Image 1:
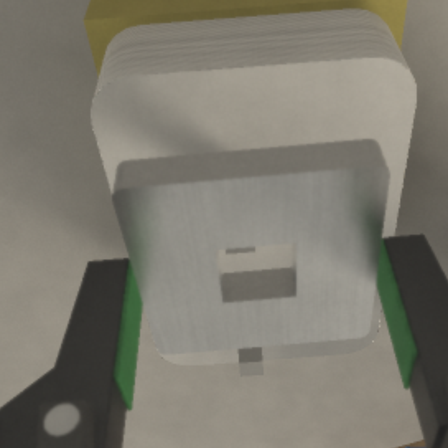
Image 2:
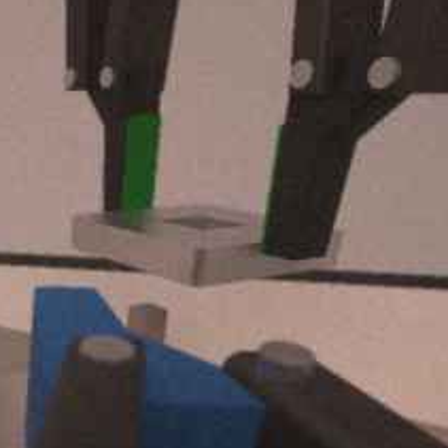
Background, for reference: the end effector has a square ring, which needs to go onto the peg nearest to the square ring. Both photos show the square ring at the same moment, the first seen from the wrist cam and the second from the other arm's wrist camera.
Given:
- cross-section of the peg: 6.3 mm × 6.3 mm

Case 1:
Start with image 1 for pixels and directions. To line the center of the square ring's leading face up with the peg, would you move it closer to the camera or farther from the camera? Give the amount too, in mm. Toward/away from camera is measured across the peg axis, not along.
farther, 10.3 mm

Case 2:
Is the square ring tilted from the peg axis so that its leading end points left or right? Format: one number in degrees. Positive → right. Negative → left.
0

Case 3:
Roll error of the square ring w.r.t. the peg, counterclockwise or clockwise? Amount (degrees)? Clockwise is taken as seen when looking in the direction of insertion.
counterclockwise, 1°

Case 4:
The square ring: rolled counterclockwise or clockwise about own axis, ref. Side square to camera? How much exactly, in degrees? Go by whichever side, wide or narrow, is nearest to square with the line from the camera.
clockwise, 1°
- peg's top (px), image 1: [239, 242]
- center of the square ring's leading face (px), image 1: [255, 244]
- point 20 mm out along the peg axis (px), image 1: [243, 316]
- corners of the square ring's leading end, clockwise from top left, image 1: [113, 160], [380, 136], [361, 308], [160, 326]
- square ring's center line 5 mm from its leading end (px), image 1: [256, 264]
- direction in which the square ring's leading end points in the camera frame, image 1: [-0.06, -0.71, 0.70]
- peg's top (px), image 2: [148, 307]
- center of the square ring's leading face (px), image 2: [197, 255]
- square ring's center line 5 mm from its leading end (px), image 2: [200, 233]
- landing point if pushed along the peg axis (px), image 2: [191, 305]
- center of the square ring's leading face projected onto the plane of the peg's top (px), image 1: [251, 203]
